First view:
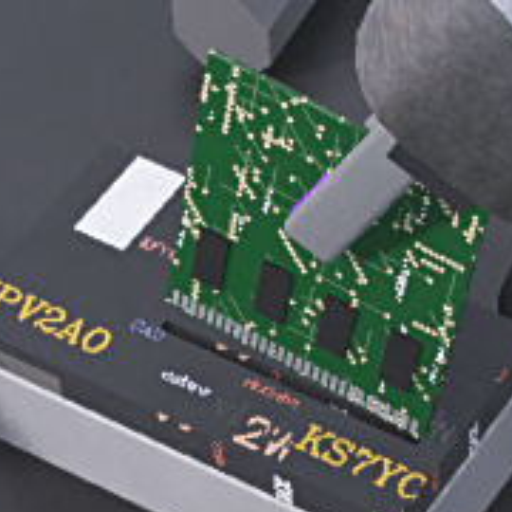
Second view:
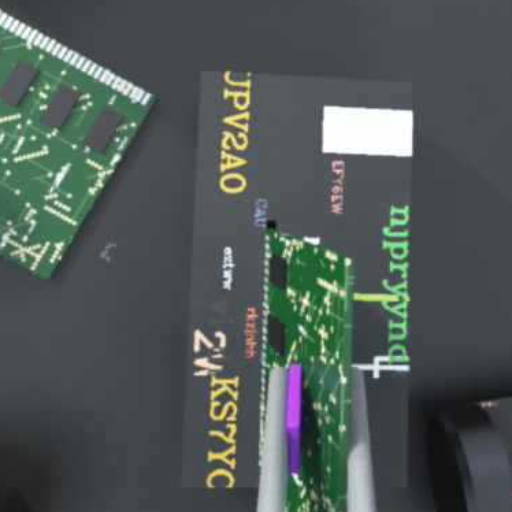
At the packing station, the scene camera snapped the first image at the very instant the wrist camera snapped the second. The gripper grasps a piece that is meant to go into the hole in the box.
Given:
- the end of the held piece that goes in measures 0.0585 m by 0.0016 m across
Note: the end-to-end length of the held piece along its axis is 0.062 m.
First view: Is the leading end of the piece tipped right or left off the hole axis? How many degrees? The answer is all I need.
Left, 12°
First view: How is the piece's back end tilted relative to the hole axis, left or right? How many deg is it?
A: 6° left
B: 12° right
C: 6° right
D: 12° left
B
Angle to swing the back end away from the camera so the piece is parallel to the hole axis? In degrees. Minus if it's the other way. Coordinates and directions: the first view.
-4
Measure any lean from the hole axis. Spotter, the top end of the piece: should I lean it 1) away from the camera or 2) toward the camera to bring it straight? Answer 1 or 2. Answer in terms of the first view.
2
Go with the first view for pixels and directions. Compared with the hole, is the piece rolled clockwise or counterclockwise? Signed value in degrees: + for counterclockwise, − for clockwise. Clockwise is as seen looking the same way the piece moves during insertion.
1
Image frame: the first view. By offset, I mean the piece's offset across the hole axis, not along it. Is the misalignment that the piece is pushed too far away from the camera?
No
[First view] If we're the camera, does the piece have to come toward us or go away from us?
away from us
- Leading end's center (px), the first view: [295, 367]
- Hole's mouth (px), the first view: [289, 382]
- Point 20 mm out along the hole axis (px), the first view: [284, 313]
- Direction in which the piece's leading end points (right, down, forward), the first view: [-0.20, 0.62, 0.76]
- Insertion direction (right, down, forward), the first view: [0.00, 0.57, 0.82]
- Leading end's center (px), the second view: [265, 349]
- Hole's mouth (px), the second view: [267, 339]
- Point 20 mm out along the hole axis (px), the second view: [271, 346]
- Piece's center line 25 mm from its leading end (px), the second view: [290, 377]
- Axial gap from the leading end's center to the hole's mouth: 6 mm
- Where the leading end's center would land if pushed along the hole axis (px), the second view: [264, 347]
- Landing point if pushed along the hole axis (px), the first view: [296, 388]
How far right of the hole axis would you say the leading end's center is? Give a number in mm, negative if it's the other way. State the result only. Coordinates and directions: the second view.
-1
